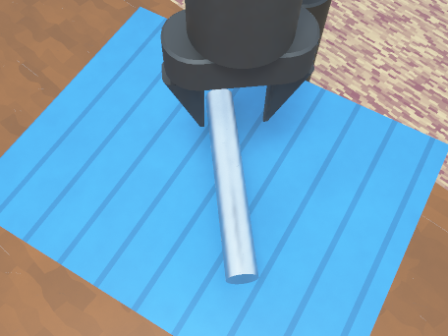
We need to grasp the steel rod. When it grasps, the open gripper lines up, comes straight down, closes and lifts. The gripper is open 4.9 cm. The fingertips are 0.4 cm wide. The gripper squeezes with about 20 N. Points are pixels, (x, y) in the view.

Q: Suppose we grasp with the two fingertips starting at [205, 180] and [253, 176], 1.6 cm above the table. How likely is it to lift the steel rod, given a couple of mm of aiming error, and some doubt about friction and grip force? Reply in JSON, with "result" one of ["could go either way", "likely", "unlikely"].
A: {"result": "could go either way"}
